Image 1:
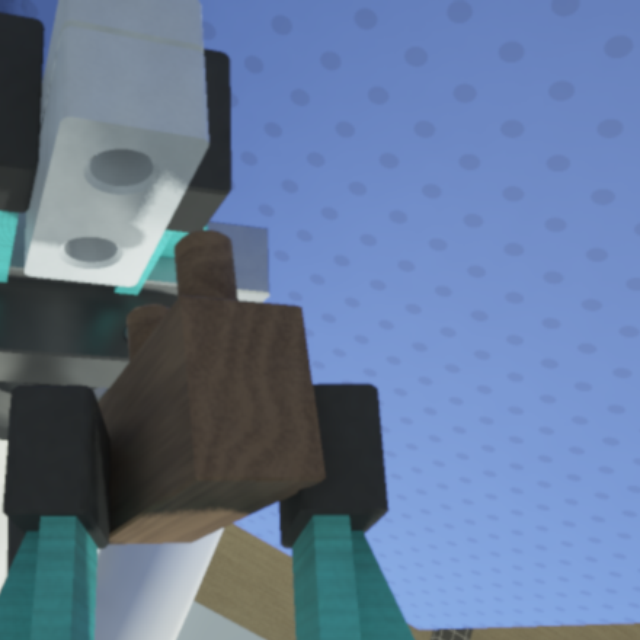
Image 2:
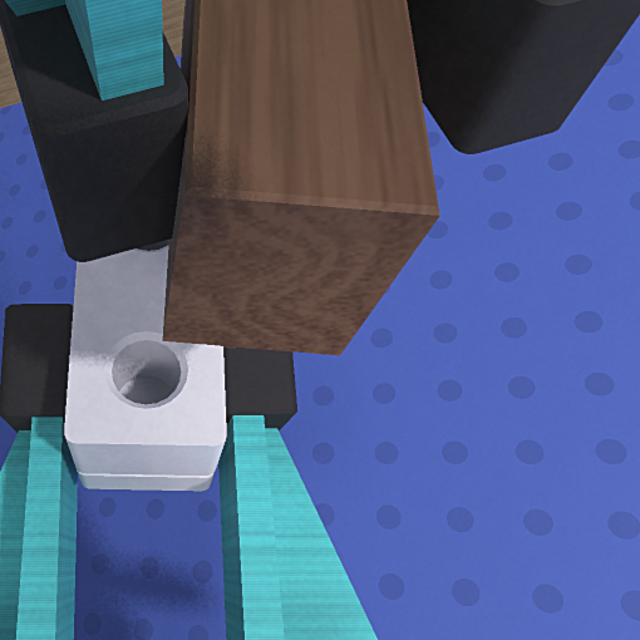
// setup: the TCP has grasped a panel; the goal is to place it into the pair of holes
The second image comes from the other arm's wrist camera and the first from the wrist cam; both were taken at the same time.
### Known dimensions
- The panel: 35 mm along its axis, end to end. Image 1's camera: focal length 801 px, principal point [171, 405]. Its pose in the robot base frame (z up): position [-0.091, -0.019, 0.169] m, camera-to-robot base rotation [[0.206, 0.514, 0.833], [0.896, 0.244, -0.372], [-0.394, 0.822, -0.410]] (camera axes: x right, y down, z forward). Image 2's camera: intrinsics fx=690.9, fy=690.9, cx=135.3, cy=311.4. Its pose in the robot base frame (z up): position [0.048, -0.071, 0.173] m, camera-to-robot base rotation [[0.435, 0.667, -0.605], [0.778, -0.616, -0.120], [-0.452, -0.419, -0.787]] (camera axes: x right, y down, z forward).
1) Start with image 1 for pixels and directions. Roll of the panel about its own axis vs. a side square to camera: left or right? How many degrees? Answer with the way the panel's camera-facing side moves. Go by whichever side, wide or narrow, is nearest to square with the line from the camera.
Right, 22 deg
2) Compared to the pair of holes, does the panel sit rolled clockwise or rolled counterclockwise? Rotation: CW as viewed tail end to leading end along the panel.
Clockwise
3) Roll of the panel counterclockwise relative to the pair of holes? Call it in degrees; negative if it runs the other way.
-3
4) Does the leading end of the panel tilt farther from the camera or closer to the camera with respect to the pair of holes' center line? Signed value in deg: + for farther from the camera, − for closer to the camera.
-1
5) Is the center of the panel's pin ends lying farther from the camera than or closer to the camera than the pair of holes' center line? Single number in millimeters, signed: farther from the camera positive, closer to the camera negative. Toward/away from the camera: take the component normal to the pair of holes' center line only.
1
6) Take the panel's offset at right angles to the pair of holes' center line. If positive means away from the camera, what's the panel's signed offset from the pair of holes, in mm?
+1 mm
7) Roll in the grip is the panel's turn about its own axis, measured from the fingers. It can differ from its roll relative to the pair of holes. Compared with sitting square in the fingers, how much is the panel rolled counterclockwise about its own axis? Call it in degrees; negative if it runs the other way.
-21
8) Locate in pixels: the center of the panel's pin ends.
[174, 281]
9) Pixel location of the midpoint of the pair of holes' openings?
[104, 216]
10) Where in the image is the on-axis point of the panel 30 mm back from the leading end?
[191, 481]
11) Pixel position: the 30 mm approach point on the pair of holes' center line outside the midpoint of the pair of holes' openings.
[105, 407]
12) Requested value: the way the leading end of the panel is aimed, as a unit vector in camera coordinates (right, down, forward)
[-0.07, -0.95, 0.31]
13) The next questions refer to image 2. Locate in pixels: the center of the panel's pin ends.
[231, 235]
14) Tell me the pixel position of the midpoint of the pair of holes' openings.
[147, 290]
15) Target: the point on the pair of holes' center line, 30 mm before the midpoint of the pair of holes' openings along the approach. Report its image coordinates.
[147, 134]
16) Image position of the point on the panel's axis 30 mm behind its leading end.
[287, 28]
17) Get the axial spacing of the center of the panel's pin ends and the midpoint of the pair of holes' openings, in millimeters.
10 mm
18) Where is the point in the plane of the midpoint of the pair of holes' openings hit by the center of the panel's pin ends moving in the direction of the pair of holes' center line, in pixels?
[222, 279]
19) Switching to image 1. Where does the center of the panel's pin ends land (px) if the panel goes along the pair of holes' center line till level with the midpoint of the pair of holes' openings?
[172, 218]
